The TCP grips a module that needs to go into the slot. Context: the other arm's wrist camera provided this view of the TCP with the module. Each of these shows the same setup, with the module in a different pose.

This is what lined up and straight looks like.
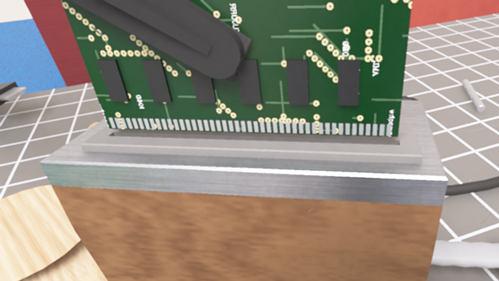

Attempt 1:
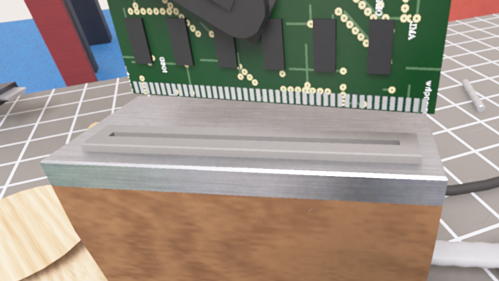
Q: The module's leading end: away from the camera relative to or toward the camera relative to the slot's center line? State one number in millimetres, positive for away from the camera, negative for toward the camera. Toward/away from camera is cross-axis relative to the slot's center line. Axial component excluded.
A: -3.8
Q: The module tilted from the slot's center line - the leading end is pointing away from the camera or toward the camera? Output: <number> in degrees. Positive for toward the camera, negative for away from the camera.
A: 2.6
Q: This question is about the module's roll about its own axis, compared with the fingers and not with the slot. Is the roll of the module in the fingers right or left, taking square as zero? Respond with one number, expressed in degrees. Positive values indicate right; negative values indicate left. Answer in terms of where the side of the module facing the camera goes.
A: -4.6
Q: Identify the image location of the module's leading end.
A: (267, 102)
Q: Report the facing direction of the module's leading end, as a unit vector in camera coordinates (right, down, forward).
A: [0.03, 0.87, 0.50]

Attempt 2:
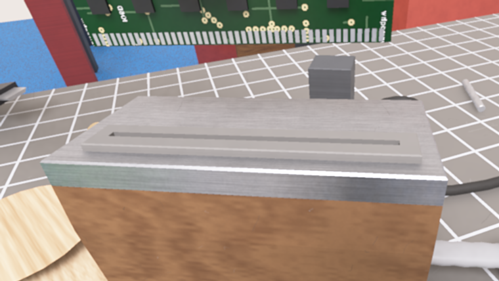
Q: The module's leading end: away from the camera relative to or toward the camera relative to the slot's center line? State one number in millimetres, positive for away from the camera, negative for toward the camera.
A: 11.2
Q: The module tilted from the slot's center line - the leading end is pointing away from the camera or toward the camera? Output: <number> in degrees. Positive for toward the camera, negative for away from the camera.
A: -6.9
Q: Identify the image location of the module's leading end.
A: (234, 43)
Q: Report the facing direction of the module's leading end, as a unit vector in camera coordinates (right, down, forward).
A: [0.06, 0.76, 0.64]

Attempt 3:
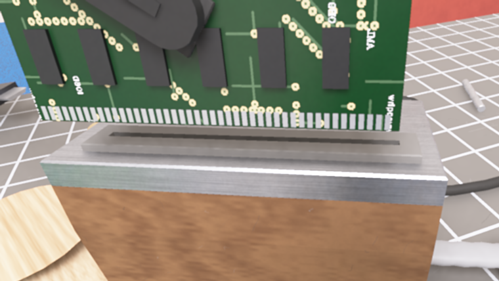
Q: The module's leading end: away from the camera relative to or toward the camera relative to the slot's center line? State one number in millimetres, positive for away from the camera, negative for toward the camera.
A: -17.8
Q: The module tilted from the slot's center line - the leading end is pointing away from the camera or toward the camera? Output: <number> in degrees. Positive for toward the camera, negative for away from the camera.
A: 5.1
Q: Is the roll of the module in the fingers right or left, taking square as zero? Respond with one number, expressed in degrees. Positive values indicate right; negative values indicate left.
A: -0.4
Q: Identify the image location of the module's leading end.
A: (209, 125)
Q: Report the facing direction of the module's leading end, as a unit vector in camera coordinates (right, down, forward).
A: [0.02, 0.89, 0.46]

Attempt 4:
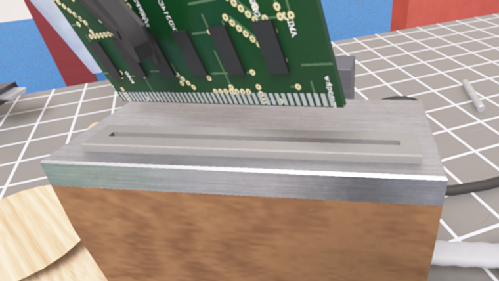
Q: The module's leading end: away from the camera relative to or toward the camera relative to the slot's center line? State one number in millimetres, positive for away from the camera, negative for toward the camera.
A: 5.9
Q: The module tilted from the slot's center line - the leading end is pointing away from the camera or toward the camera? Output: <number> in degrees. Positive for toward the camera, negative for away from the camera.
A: -3.3
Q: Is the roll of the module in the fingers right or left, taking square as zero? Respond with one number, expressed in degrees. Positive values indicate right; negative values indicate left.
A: 22.9
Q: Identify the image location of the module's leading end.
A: (211, 102)
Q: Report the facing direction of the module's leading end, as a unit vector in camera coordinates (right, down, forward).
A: [0.27, 0.74, 0.62]

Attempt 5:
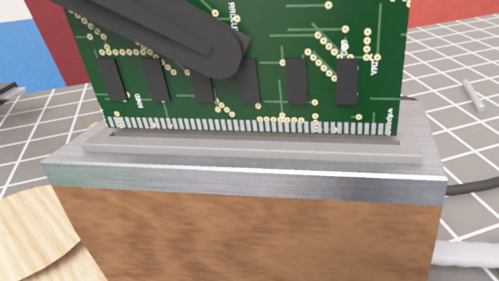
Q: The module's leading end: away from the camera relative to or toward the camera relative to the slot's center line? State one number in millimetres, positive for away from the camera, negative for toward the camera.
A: 0.3
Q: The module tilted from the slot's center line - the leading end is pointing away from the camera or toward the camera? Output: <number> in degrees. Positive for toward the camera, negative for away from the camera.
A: 0.1
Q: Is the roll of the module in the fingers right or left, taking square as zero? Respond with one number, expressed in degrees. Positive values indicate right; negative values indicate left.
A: -7.2
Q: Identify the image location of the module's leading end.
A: (245, 130)
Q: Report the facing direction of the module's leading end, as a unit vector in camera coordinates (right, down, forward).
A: [0.03, 0.84, 0.54]

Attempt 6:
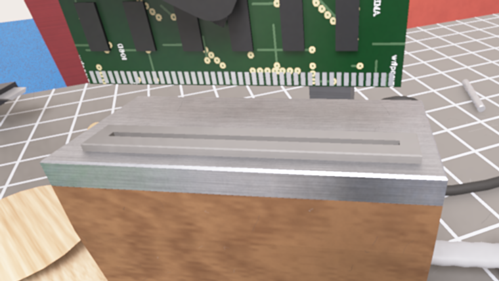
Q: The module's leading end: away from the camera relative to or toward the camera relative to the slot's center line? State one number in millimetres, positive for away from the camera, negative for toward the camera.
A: 0.0
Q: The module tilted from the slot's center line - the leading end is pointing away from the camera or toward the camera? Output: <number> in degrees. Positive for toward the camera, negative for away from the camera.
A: 0.0
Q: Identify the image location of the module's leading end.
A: (237, 84)
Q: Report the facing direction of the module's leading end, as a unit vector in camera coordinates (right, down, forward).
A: [0.03, 0.84, 0.54]

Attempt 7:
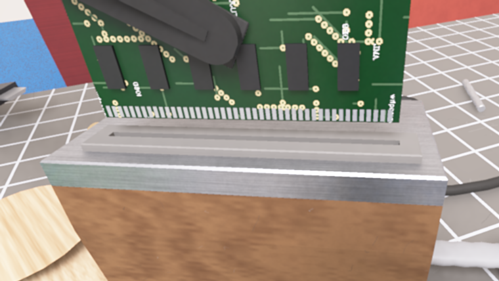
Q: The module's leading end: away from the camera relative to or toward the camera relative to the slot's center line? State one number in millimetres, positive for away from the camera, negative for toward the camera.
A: 0.6
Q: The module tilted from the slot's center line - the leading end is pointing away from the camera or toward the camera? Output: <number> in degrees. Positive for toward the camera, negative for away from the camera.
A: 0.0
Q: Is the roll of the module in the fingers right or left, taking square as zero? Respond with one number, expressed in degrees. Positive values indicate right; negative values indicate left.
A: 0.0
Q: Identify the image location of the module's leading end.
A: (245, 119)
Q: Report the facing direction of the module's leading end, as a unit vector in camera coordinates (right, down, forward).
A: [0.04, 0.84, 0.54]
